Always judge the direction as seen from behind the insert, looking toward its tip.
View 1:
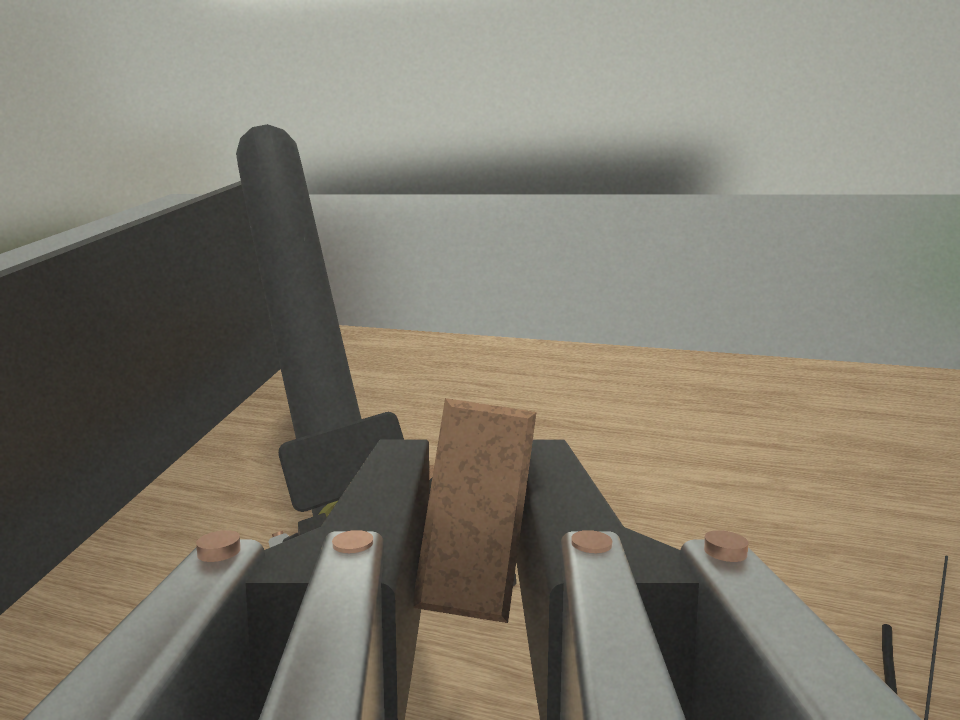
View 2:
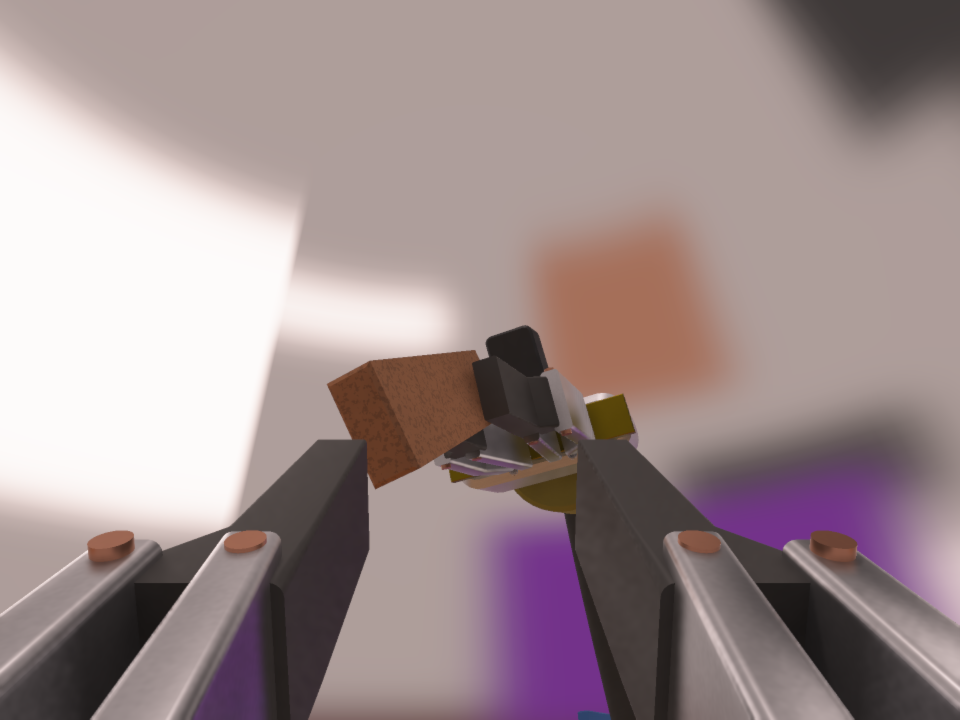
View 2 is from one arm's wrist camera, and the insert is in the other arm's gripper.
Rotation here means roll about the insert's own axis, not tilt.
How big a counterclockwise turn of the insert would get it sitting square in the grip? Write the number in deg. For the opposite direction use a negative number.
9
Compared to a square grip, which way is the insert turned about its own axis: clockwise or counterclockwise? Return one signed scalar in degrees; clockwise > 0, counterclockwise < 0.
9
